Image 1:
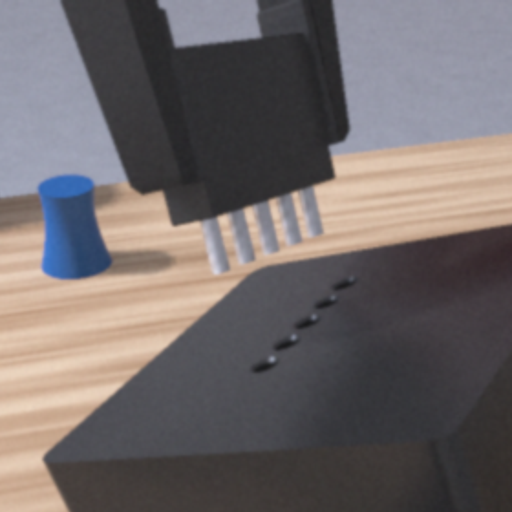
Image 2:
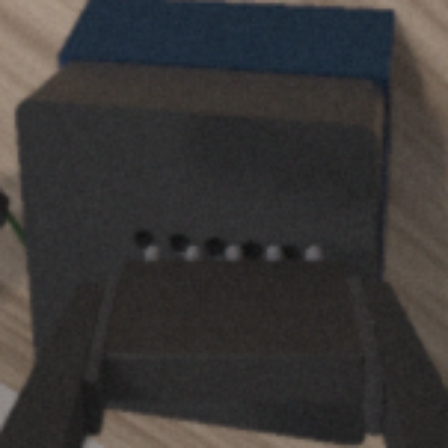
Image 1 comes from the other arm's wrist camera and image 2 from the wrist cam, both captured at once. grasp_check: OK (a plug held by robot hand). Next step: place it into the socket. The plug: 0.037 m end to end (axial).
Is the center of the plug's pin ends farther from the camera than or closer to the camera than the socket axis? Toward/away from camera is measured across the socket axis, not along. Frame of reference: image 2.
closer

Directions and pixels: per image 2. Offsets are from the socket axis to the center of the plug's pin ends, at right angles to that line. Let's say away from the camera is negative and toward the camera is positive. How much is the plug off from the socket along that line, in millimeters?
+8.7 mm

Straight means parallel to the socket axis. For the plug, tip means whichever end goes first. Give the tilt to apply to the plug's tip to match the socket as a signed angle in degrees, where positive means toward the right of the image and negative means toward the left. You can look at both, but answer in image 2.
+11°

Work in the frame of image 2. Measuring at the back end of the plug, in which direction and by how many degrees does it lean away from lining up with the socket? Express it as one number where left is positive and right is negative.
-11°

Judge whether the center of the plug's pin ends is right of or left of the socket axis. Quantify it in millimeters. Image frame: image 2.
4.0 mm right

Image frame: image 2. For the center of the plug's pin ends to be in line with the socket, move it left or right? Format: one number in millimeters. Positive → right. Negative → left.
-4.0

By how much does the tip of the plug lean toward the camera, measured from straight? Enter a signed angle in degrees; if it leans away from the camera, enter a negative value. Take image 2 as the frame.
-5°

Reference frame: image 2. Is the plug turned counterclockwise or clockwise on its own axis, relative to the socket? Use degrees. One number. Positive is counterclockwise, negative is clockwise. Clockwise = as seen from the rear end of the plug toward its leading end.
0
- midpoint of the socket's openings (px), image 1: (307, 322)
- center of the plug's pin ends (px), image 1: (271, 252)
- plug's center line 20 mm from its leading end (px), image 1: (245, 142)
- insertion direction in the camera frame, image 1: [0.34, 0.84, 0.41]
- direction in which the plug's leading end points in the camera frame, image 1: [0.24, 0.94, 0.25]
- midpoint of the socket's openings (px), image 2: (215, 248)
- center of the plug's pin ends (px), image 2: (234, 253)
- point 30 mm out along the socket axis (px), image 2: (177, 335)
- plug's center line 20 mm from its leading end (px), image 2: (234, 314)
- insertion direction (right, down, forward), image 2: [0.21, -0.26, 0.94]
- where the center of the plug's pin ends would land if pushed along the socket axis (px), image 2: (246, 223)
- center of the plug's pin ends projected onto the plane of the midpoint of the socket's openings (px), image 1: (293, 309)

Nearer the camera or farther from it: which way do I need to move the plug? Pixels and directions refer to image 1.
Nearer the camera.

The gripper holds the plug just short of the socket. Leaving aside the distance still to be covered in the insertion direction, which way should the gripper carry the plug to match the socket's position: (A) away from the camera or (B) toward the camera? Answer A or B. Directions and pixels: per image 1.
B
